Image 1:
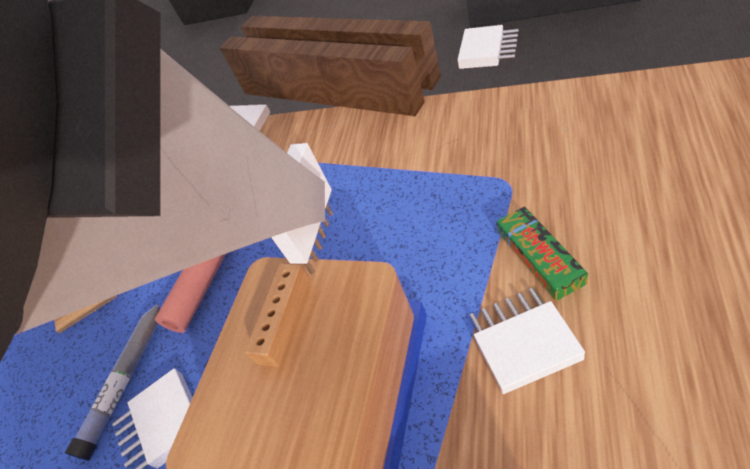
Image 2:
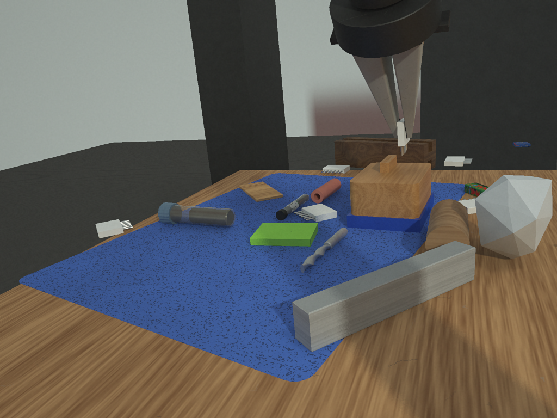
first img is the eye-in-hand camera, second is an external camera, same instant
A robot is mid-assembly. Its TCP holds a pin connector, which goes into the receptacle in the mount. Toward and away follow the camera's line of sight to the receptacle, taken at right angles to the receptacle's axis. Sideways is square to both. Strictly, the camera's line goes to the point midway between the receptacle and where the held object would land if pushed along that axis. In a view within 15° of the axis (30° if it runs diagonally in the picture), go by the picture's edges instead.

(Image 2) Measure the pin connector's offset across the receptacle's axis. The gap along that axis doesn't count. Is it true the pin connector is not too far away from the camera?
No
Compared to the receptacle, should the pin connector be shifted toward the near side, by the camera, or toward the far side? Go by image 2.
Toward the near side, 24.2 mm.
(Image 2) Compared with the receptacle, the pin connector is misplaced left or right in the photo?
Right
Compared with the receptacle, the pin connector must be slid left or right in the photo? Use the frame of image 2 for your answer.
Left
